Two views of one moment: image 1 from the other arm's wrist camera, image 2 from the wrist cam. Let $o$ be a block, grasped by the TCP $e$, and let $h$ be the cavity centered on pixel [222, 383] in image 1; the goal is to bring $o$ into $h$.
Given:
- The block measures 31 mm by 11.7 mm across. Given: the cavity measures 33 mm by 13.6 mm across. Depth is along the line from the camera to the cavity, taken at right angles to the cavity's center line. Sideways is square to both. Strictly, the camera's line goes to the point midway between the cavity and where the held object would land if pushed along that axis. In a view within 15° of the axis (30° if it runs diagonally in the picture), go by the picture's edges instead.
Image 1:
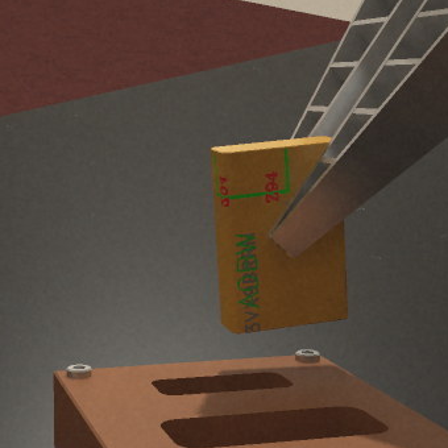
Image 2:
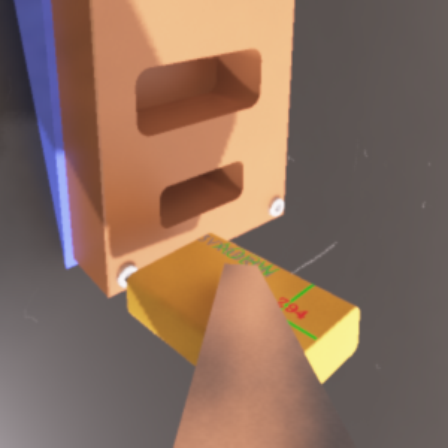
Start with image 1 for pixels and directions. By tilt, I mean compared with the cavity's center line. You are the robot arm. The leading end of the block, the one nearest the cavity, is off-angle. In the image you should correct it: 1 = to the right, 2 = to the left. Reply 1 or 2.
2
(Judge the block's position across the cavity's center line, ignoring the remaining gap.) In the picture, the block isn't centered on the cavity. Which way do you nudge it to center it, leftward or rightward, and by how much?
Leftward, 15.2 mm
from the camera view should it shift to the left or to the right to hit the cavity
to the left
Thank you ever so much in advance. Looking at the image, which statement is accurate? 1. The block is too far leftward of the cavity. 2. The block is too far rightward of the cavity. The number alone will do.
2
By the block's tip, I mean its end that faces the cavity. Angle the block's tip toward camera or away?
toward
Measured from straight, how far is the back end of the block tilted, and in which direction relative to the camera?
4.6°, toward the camera
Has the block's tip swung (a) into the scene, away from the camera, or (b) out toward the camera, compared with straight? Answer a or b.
a
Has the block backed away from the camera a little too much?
Yes
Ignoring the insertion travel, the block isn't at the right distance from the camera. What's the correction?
Bring it closer to the camera.
